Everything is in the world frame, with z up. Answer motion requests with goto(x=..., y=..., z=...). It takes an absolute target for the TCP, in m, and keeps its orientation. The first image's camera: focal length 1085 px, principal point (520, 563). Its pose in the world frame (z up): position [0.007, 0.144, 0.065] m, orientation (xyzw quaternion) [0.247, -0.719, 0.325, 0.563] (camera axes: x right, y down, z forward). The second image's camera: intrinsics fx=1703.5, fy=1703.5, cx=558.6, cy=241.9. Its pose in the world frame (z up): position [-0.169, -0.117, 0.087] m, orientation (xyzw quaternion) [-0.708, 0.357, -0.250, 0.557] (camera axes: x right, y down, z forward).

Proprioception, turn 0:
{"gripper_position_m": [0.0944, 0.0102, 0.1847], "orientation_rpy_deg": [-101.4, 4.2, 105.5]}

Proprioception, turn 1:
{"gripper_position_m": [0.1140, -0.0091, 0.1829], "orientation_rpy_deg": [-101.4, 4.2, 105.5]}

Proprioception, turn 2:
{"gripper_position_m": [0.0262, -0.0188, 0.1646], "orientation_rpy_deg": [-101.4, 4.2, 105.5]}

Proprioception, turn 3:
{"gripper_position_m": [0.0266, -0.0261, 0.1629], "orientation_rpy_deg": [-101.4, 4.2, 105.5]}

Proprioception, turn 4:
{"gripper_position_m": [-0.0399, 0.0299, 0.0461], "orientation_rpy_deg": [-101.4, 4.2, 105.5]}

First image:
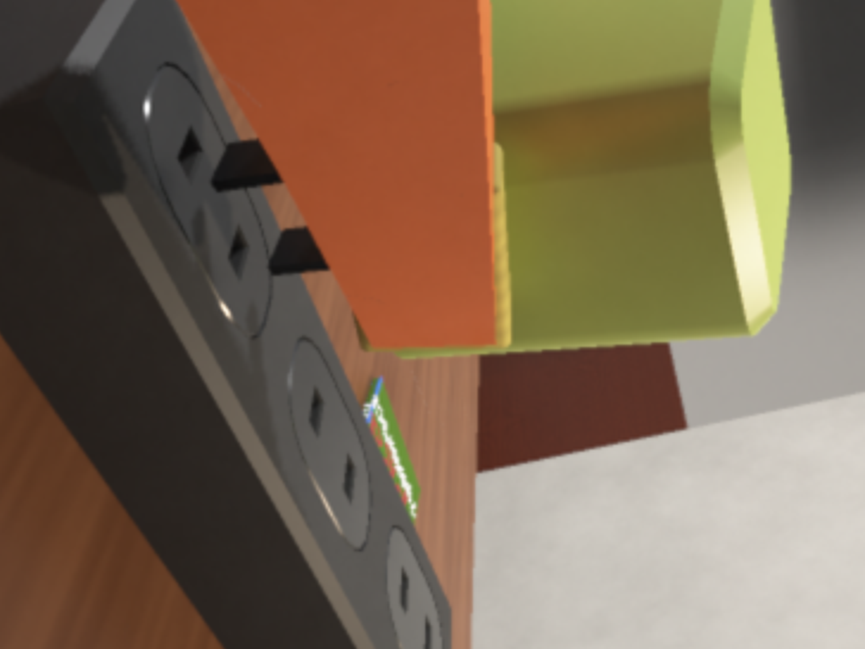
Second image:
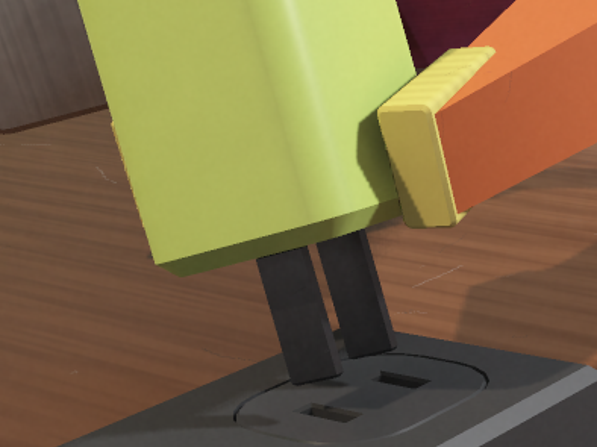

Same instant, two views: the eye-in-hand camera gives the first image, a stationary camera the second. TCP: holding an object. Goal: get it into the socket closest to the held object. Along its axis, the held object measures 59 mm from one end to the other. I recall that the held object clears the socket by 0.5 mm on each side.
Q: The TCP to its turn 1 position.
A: goto(x=0.1140, y=-0.0091, z=0.1829)
